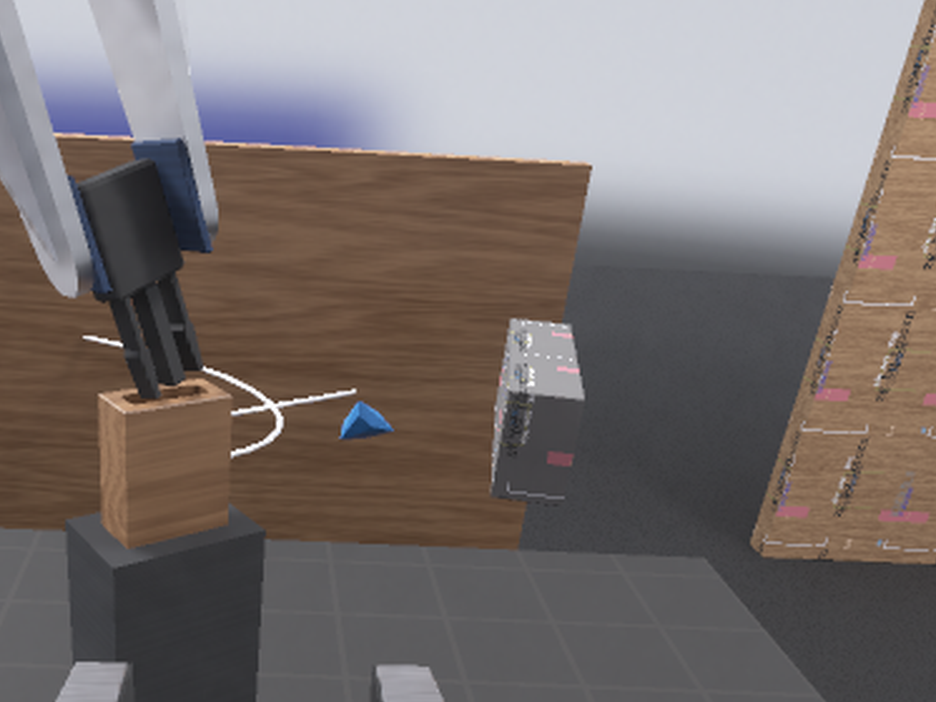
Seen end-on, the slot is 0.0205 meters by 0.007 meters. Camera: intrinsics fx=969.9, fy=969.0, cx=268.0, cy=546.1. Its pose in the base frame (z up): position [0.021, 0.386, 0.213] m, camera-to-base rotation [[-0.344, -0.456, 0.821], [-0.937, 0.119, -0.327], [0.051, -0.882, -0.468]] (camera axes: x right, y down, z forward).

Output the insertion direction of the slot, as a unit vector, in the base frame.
[0.00, 0.00, -1.00]

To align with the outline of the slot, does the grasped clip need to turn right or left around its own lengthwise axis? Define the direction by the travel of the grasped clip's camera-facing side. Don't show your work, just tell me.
left

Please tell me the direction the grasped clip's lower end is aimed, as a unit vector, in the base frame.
[-0.07, -0.28, -0.96]

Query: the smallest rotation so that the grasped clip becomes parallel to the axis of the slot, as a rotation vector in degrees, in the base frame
[16, -4, 0]

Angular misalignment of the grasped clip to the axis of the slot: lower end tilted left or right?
right

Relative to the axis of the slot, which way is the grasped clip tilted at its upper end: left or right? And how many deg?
left, 17 degrees

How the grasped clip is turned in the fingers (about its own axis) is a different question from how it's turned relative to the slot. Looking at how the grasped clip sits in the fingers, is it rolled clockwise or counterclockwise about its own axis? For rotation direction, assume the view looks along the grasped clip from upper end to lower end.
counterclockwise

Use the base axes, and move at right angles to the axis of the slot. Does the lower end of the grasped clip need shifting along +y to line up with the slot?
yes
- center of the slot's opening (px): x=165, y=394
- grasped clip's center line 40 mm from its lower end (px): x=118, y=208
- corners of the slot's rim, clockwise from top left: x=118, y=395, x=197, y=383, x=211, y=392, x=132, y=405
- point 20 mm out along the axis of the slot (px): x=165, y=308
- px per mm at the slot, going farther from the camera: 1.4
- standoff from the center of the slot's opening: 2.4 mm
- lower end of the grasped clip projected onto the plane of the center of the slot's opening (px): x=172, y=393
